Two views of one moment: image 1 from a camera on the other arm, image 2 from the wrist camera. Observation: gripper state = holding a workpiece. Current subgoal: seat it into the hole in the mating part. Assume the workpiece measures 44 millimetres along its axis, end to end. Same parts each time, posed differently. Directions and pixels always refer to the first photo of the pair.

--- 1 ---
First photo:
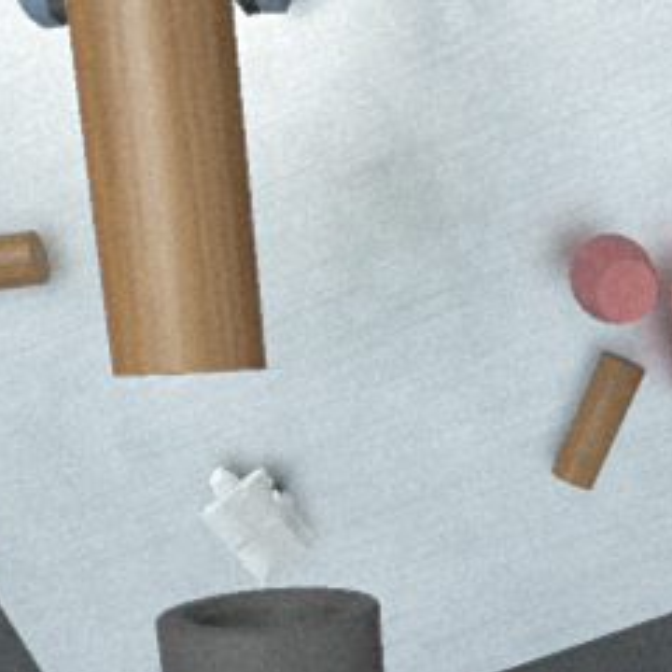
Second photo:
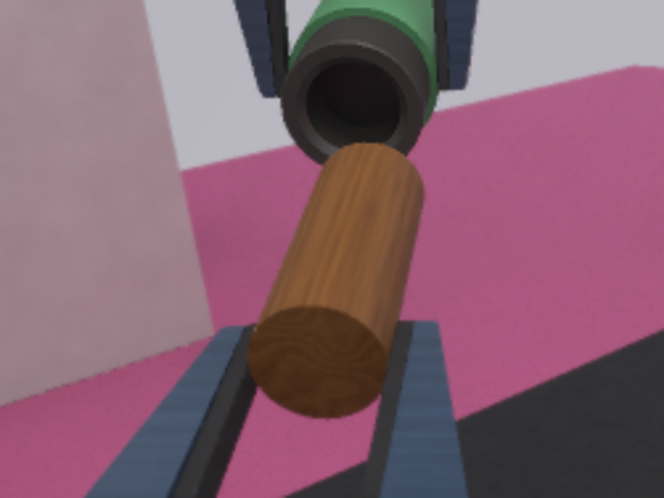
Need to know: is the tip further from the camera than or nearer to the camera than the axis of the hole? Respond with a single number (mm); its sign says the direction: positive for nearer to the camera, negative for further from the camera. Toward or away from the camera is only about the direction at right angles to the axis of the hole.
-4.3

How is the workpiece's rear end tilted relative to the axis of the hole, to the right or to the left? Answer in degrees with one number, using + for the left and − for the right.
0.0

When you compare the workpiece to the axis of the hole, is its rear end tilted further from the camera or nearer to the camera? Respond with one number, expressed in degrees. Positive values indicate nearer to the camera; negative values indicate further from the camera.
0.0

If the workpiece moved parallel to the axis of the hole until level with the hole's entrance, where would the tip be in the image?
[216, 604]

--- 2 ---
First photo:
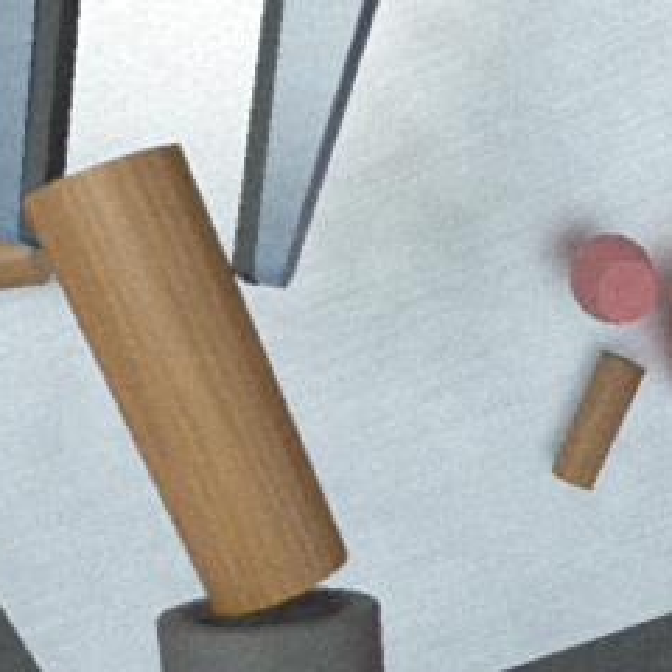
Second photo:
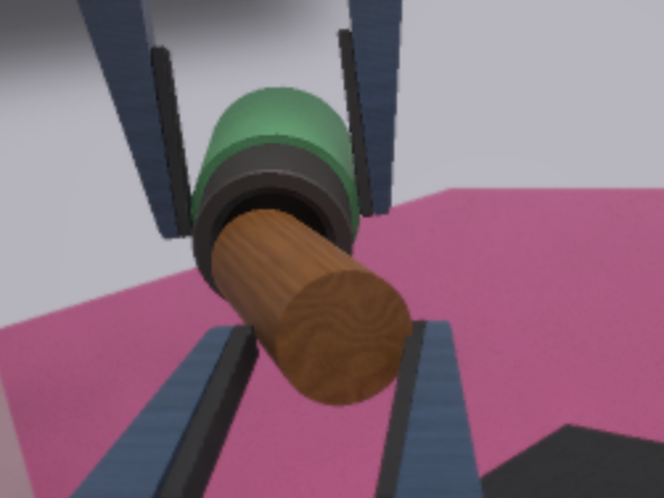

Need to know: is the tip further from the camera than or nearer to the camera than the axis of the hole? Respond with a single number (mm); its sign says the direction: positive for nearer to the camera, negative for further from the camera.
-1.0

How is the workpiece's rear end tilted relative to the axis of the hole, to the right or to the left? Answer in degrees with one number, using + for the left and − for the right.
17.9

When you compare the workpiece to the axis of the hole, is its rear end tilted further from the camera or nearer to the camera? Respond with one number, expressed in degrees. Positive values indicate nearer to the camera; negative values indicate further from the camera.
5.3

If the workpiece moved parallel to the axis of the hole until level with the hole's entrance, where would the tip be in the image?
[283, 604]

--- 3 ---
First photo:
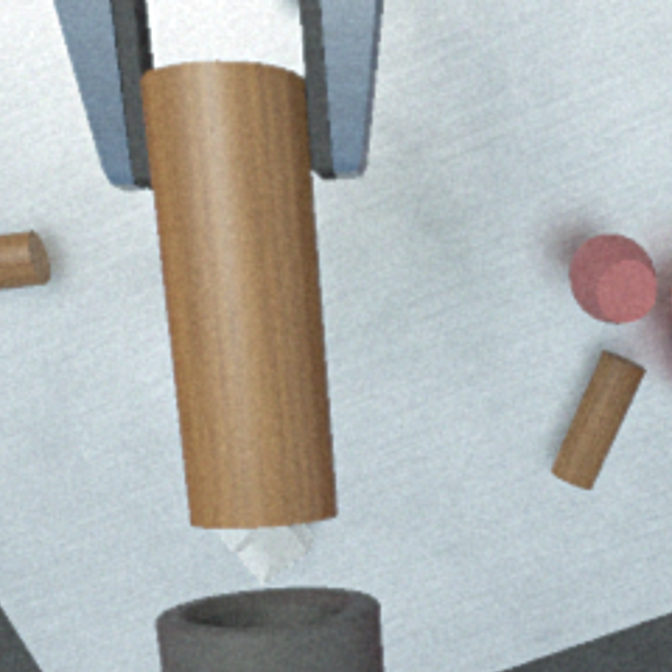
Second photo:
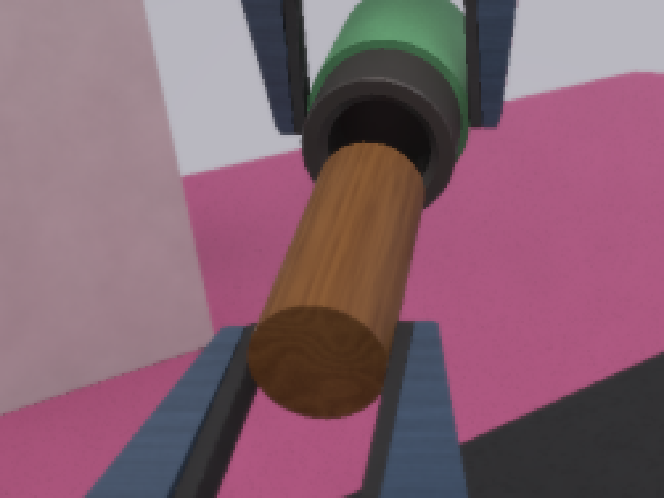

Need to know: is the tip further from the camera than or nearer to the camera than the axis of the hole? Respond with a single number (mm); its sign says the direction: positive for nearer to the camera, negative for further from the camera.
-2.1

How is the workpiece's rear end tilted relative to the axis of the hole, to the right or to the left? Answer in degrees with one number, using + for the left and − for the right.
-0.1

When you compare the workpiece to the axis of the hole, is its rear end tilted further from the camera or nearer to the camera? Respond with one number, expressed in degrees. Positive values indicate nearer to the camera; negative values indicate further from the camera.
-0.3

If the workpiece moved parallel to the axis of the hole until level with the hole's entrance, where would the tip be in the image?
[273, 603]

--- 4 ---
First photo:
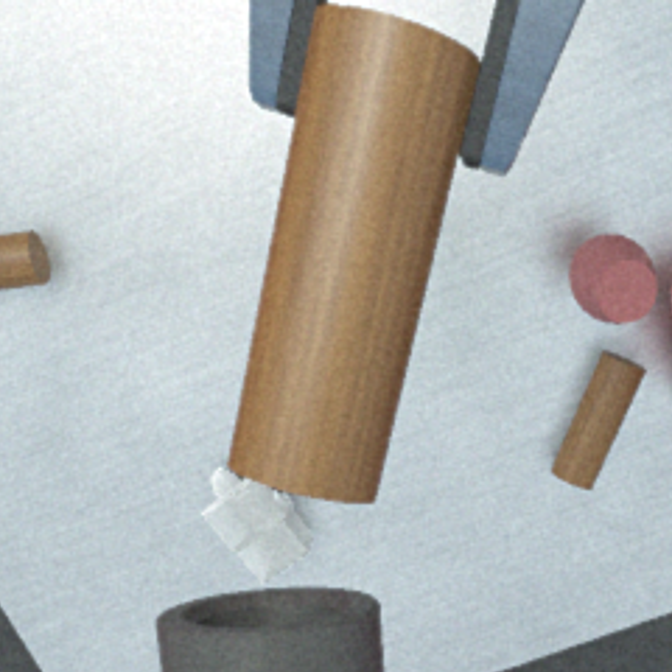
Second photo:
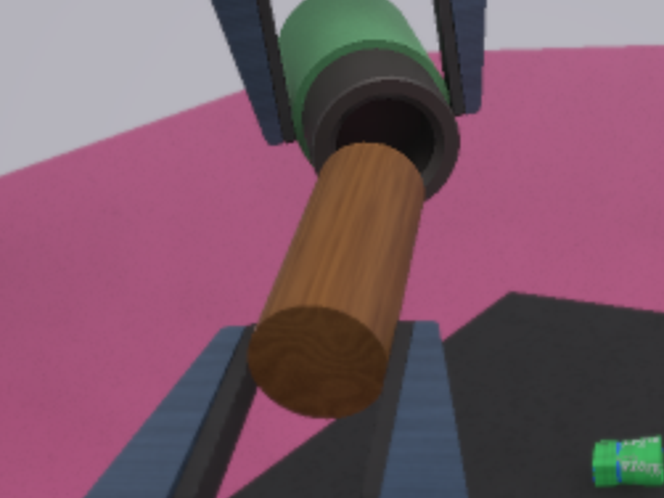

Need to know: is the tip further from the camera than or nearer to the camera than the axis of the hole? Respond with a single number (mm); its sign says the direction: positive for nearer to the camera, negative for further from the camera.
1.1

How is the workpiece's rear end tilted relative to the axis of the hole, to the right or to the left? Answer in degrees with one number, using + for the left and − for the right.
-16.7

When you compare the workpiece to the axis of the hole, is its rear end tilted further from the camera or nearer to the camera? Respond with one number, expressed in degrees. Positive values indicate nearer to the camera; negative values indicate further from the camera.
5.4

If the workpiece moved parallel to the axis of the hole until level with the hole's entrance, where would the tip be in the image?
[313, 606]
